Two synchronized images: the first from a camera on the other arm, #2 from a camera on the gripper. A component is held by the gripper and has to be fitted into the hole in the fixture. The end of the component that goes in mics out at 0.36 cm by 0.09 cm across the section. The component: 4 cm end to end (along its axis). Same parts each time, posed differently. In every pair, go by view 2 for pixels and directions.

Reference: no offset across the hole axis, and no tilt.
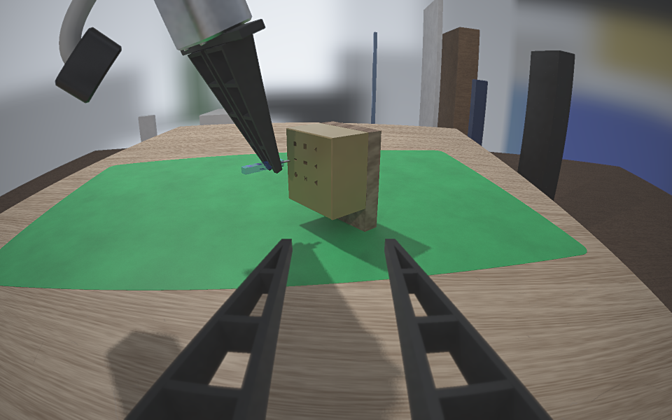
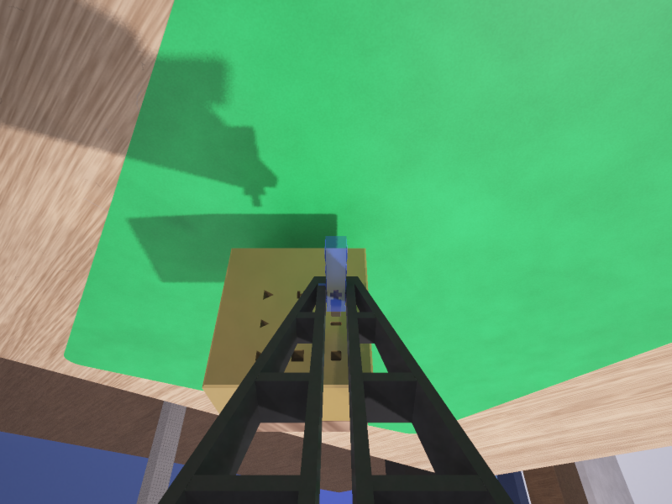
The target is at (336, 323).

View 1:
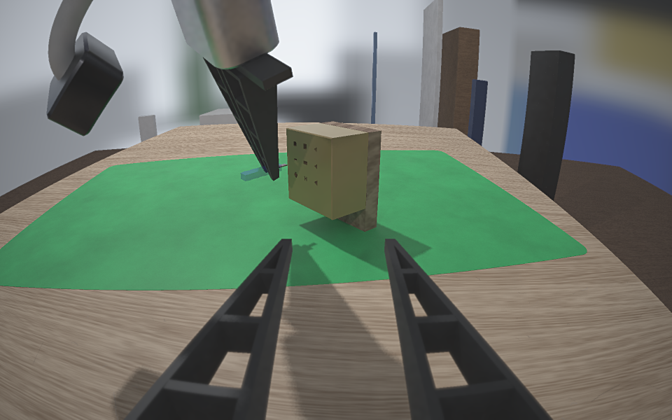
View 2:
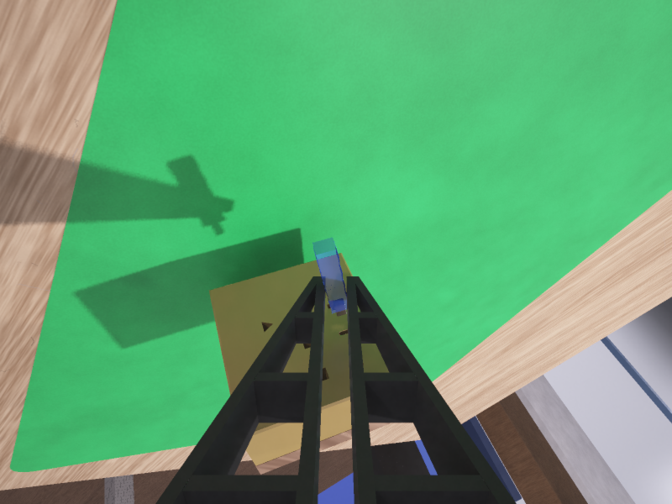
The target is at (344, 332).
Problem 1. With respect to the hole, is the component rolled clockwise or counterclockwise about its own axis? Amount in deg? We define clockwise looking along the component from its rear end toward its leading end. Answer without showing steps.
clockwise, 6 degrees
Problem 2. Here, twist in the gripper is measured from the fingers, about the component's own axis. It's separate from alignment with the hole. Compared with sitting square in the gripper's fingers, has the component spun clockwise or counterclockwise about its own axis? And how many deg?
counterclockwise, 14 degrees
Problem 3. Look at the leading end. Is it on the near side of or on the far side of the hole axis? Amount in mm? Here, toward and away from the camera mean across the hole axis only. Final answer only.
far side, 2.1 mm
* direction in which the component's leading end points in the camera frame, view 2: [0.13, 0.60, 0.79]

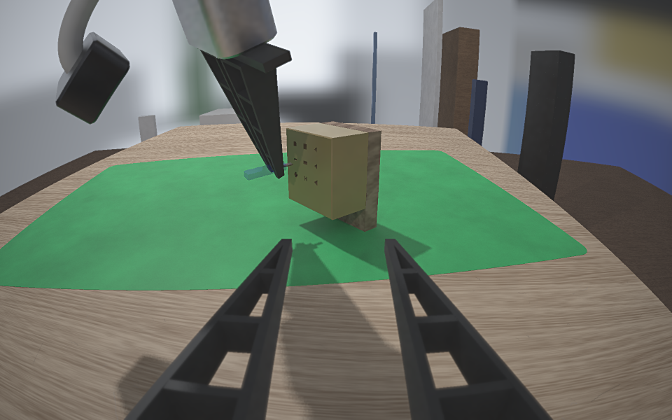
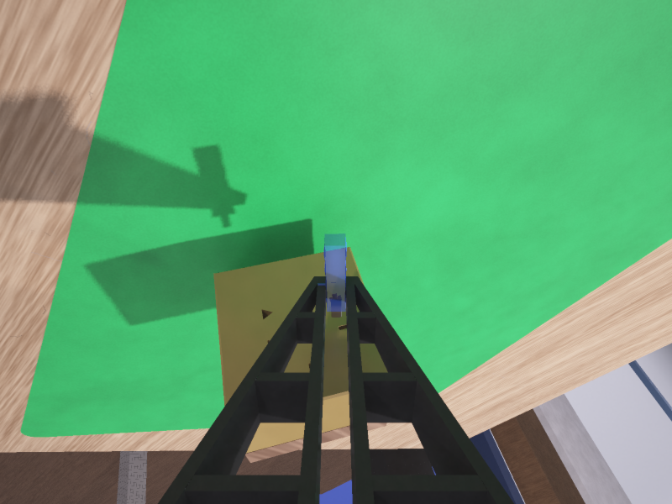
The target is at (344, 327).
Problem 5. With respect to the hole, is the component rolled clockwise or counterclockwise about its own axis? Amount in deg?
clockwise, 14 degrees
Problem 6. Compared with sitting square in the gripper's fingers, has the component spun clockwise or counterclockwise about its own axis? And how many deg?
0 degrees
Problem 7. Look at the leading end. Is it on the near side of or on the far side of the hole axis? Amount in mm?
far side, 1.4 mm
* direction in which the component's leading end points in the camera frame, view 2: [0.01, 0.66, 0.75]

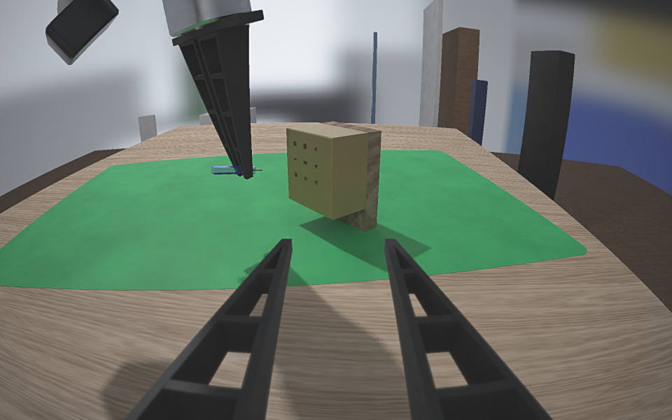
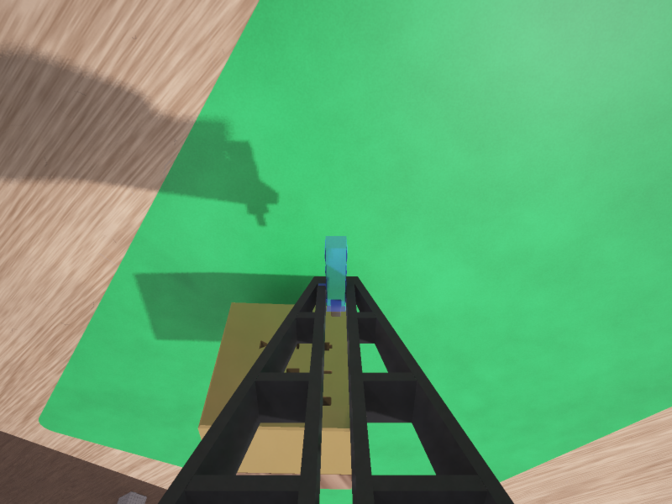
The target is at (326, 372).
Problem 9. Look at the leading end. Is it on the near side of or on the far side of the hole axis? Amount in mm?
far side, 3.0 mm
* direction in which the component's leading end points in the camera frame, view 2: [0.00, 0.64, 0.77]

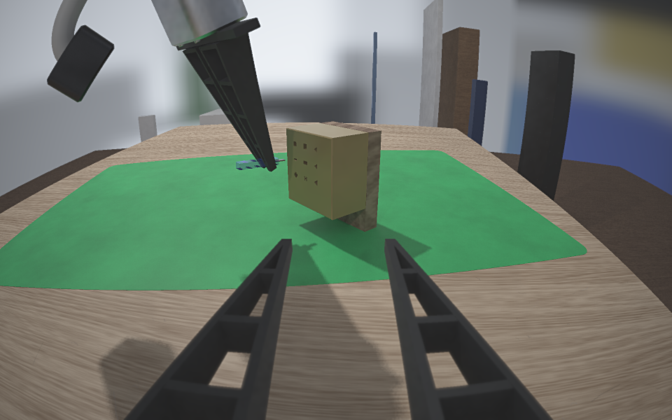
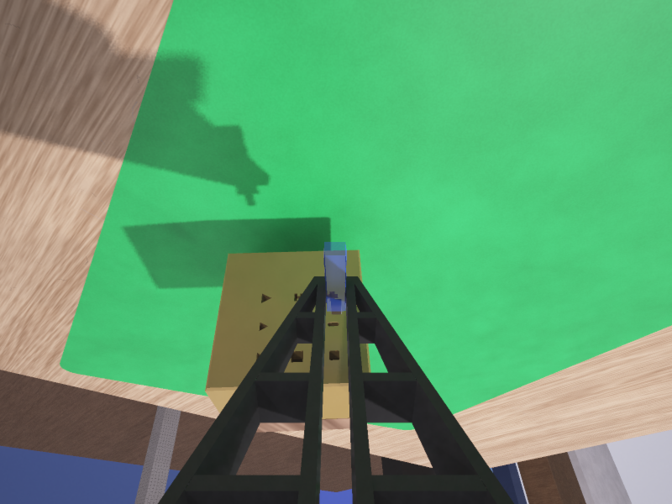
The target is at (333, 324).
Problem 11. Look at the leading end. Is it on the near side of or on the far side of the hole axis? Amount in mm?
near side, 1.1 mm
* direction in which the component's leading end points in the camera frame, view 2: [0.01, 0.57, 0.82]

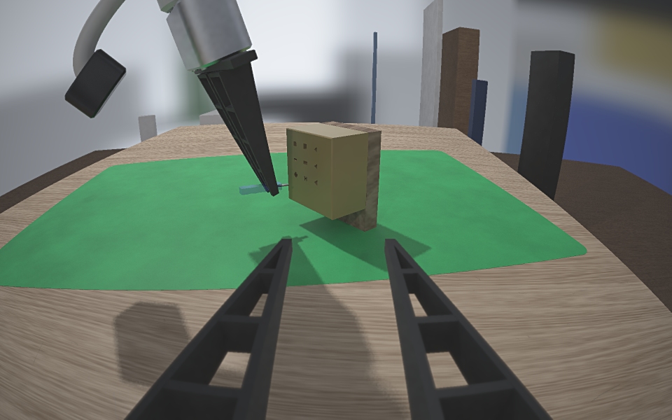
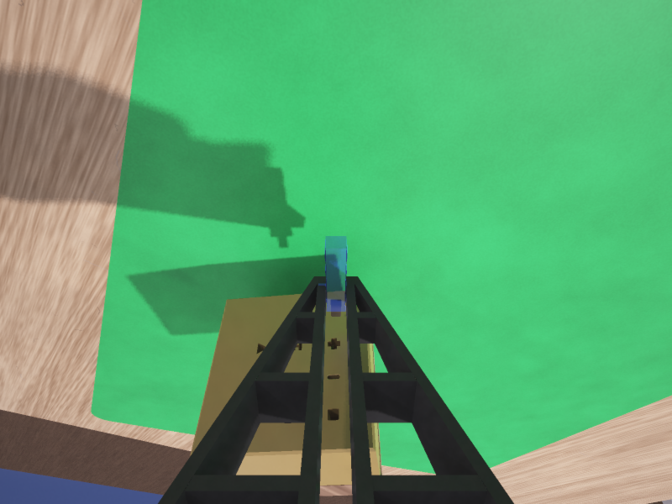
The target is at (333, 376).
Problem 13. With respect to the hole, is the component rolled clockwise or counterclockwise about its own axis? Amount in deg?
0 degrees
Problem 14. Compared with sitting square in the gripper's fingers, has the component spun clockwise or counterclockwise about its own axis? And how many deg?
0 degrees
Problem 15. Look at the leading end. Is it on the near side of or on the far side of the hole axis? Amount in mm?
far side, 19.1 mm
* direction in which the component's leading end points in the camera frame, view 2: [0.00, 0.64, 0.77]
